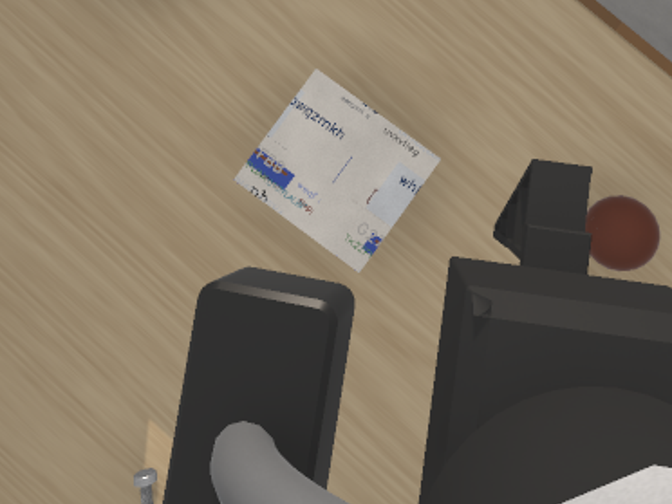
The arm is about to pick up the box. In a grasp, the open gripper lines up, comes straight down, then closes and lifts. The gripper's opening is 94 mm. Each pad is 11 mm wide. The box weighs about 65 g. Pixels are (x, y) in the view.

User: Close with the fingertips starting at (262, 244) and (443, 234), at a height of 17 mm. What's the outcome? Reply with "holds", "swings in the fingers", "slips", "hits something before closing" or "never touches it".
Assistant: slips
